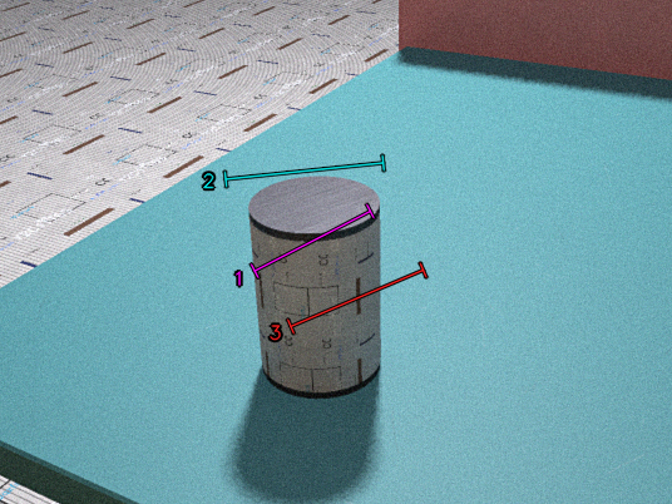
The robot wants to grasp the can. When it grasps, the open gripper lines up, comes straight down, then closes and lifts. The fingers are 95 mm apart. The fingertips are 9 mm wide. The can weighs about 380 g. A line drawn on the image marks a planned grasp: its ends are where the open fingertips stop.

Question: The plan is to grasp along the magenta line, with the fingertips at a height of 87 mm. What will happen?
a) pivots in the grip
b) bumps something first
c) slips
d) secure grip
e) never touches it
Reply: d
